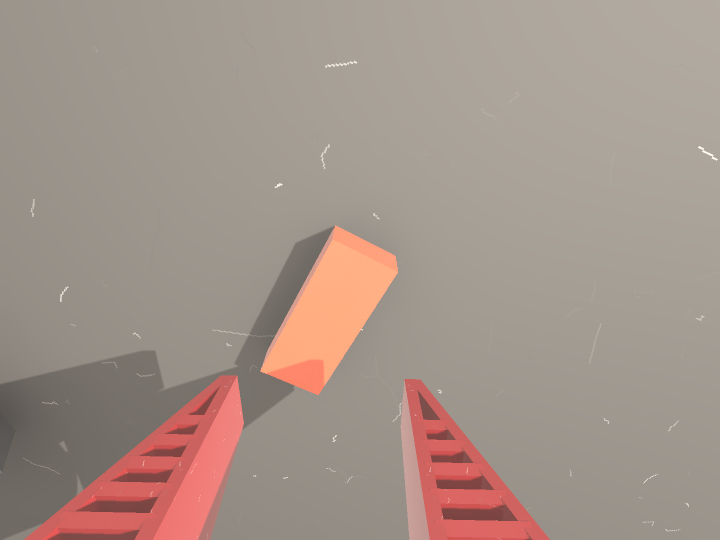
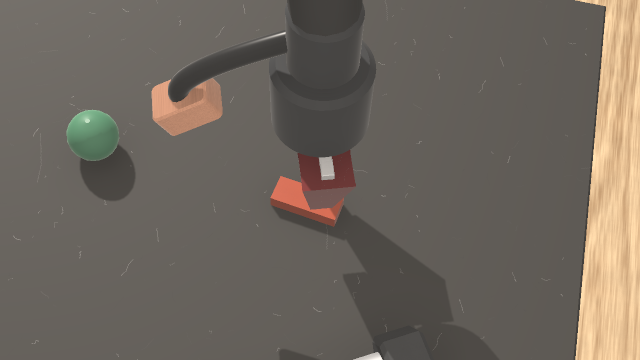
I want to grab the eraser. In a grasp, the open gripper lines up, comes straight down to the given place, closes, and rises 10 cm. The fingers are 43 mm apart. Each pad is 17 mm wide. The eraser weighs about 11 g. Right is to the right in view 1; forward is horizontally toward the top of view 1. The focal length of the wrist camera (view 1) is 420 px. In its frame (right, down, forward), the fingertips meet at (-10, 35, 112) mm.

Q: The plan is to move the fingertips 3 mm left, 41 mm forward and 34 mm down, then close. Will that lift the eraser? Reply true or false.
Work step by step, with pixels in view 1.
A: Open fingertips: (243, 212) and (388, 215)
Their height above the table: 3 mm
Way in: clear.
The fingers overlap it by 8 mm from their tips.
They meet a corner or a slope.
That's too steep for friction to hold.
Answer: false

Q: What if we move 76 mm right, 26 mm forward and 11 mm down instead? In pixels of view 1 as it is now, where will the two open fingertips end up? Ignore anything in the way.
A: (529, 297) and (695, 300)

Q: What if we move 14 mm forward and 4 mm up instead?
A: (229, 367) and (406, 371)

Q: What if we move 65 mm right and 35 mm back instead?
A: (471, 492) and (615, 495)

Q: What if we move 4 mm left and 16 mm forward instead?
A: (218, 352) and (390, 355)

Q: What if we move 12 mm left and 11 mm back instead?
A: (203, 431) and (357, 434)
